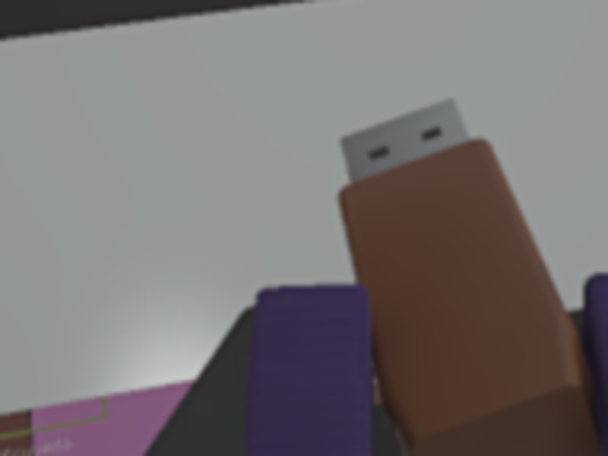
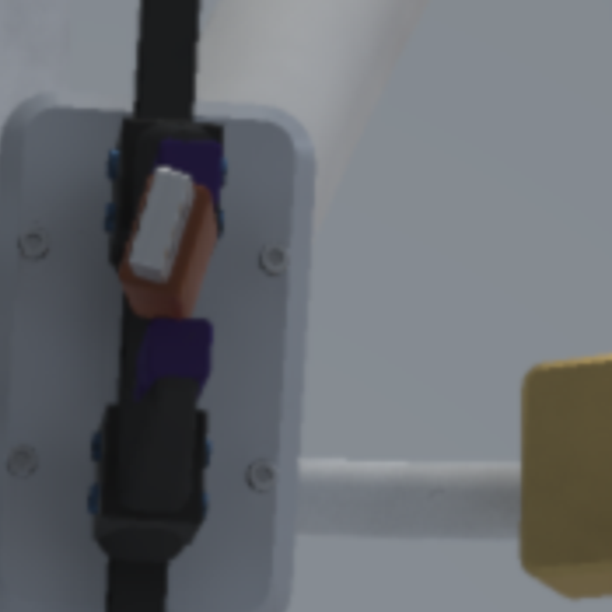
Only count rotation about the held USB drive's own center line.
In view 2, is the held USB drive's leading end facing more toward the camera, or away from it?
toward
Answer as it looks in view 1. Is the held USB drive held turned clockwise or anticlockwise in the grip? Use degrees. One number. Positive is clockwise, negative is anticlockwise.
-15
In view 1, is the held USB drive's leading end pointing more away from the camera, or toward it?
away
